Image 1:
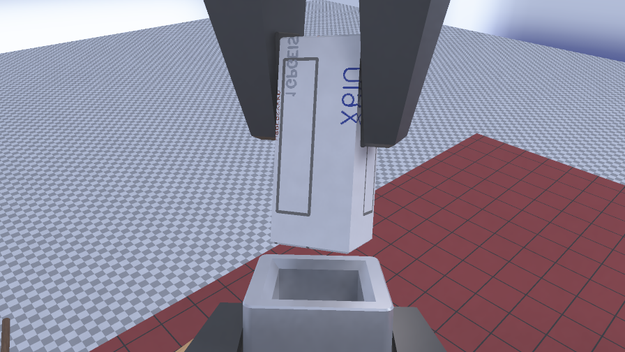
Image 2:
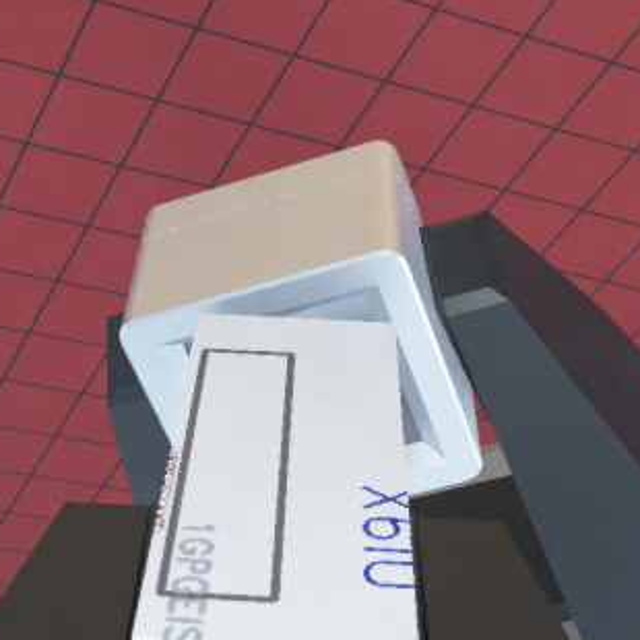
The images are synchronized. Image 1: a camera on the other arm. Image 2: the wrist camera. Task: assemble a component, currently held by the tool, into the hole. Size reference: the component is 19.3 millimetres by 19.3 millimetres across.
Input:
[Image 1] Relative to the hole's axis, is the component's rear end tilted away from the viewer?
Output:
yes

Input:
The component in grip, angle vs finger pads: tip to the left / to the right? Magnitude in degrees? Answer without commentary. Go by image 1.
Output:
1 deg right

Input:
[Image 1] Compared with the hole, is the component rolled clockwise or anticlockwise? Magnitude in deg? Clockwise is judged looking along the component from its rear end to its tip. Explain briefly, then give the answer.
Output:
Across its tip, its midline runs from (289,237) to (359,246)
Matched to the hole, that would run from (286,239) to (360,244)
So it's rolled about 21° clockwise
=> 21 deg clockwise

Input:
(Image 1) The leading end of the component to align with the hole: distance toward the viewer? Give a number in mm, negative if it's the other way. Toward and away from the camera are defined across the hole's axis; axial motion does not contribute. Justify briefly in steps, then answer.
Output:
Image 1: tip at (323,241), hole at (318,277)
Image 2: tip at (293,401), hole at (304,404)
Let g be the gap along the axis, d the offset away from image 1's camera, and s the offset to the right in image 1
s ≈ 1.0 mm
In image 1 it looks 8.6 mm out along the axis: 0.92 g + 0.38 d = 8.6
In image 2 it looks -0.3 mm out along the axis: 0.62 g - 0.73 d - 0.27 s = -0.3
Solving: g = 6.9 mm, d = 5.9 mm
=> 5.9

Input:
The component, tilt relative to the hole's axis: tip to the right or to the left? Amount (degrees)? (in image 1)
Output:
2 deg left
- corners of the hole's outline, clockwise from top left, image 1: (279,261), (358,263), (365,297), (270,295)
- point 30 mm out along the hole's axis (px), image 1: (320,151)
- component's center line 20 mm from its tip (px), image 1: (327,160)
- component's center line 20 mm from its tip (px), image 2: (285,521)
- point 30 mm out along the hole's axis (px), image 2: (297,621)
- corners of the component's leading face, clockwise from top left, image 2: (203,315), (389,324), (379,483), (201,474)
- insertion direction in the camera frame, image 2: [0.05, -0.46, 0.89]
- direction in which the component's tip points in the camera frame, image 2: [0.06, -0.34, 0.94]
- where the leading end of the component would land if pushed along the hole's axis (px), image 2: (294,360)
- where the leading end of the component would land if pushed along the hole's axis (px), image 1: (322,268)

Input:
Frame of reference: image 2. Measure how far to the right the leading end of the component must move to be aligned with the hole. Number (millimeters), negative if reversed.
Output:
1.1

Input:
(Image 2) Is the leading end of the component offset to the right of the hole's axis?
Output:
no
